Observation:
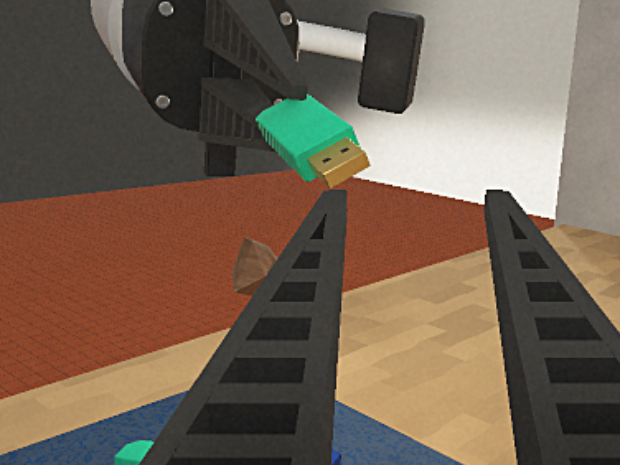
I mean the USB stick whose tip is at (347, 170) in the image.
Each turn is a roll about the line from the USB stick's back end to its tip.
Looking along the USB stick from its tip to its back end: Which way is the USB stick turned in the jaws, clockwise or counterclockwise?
counterclockwise

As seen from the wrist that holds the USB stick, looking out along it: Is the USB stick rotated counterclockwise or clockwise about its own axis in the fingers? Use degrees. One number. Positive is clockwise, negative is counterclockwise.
29
